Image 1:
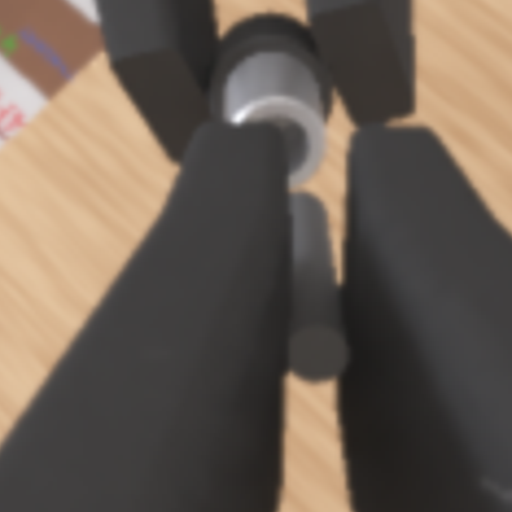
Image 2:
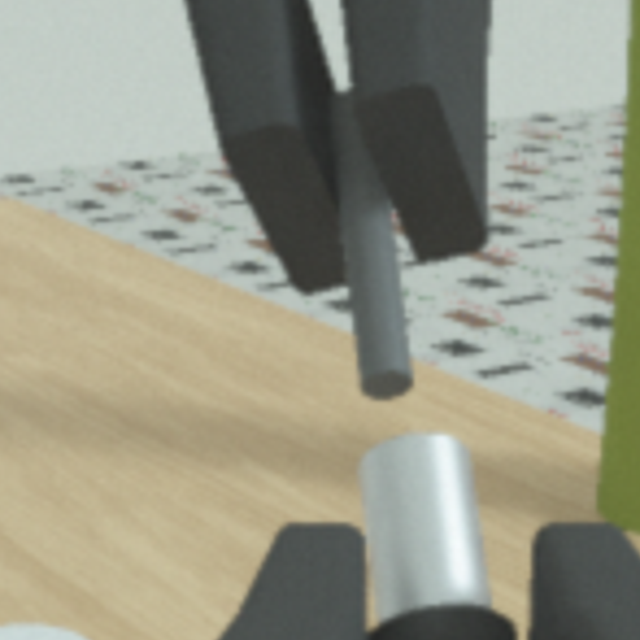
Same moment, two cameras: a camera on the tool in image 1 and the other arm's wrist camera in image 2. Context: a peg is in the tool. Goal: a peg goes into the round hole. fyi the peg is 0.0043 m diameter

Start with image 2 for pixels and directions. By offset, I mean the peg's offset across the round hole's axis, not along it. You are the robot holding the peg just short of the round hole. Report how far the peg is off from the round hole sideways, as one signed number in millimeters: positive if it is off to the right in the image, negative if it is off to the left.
-1.3 mm
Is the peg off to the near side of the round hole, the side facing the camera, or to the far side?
far
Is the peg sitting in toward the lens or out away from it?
out
